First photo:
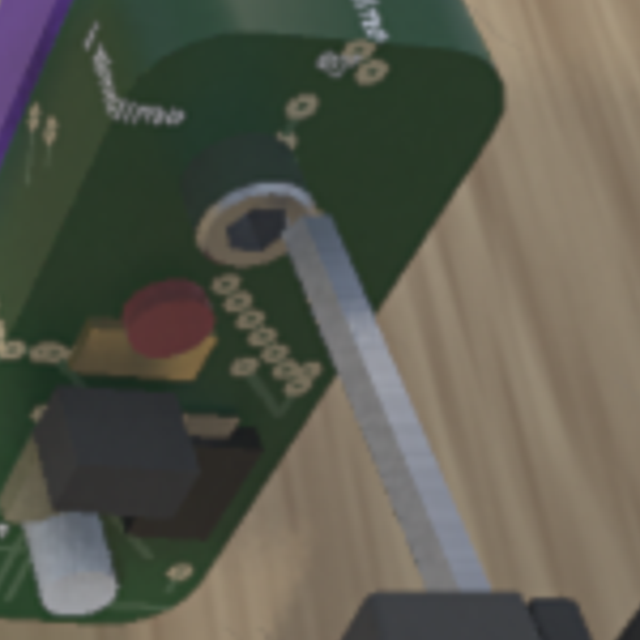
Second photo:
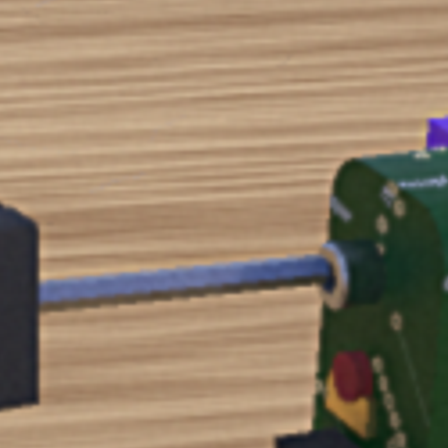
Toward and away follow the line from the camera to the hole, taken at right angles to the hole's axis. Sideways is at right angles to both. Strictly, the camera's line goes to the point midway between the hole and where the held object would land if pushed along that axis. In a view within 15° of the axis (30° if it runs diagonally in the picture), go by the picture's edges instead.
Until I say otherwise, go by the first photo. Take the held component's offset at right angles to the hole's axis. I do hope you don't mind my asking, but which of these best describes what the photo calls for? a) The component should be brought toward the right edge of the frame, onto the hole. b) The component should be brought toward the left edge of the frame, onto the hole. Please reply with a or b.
b

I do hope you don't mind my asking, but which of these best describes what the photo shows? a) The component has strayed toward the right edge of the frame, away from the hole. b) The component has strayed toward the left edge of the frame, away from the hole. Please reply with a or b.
a
